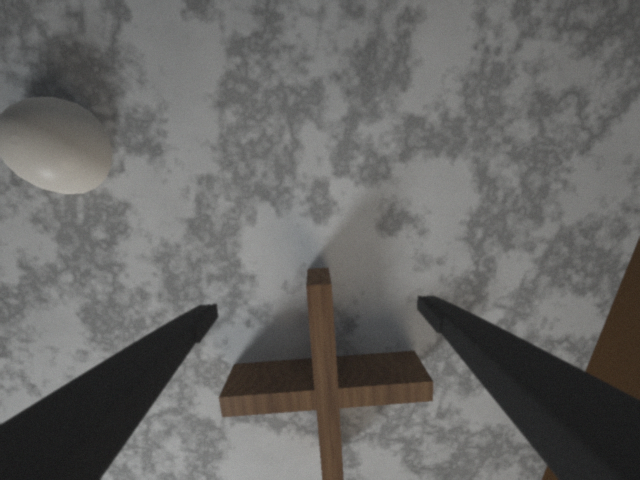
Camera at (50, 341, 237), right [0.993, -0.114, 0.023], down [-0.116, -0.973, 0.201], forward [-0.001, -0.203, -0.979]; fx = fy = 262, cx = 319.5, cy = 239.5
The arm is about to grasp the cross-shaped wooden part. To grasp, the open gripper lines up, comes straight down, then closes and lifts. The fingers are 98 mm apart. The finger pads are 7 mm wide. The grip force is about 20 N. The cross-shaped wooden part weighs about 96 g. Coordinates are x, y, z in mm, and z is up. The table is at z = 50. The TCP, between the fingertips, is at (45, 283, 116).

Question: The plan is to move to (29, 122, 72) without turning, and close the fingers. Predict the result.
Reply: It's held firmly, and lifts cleanly.
